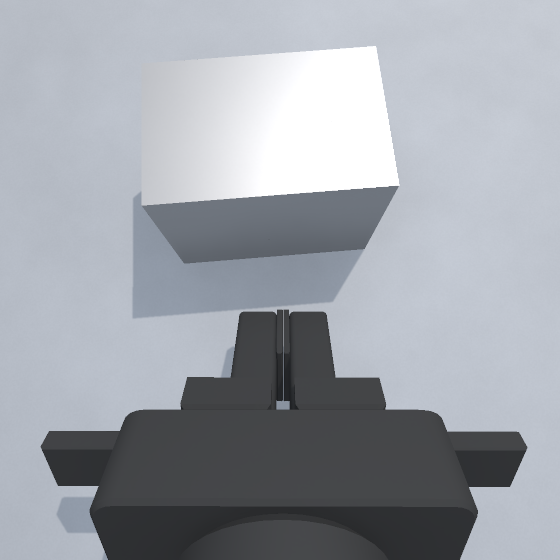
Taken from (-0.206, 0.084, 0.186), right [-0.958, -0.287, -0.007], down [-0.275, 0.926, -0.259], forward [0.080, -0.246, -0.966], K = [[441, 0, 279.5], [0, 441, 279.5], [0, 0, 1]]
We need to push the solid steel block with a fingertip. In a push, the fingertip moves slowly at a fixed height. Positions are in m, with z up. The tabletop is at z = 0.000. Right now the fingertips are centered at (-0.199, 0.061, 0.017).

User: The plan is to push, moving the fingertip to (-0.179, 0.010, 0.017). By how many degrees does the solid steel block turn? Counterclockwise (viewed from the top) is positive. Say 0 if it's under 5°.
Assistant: 0

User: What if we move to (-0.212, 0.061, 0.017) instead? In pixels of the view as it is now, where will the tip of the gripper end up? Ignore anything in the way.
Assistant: (315, 343)

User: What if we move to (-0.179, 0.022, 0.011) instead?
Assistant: (264, 234)

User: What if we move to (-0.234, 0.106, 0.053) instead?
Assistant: (360, 509)

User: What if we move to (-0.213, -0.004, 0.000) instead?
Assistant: (353, 211)
